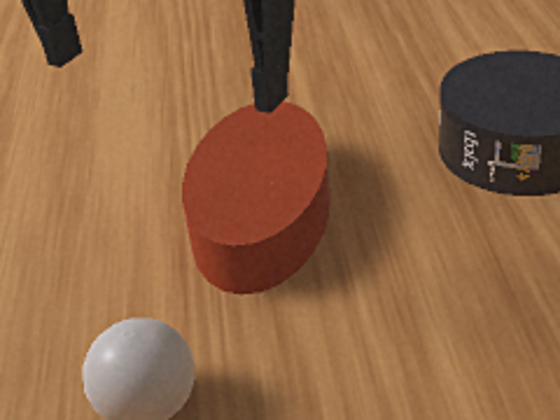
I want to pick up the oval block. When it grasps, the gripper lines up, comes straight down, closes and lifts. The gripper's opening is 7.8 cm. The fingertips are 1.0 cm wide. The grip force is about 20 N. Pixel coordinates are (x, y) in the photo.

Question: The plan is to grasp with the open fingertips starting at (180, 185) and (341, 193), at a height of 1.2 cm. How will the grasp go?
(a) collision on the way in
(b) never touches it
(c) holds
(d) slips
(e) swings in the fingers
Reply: c
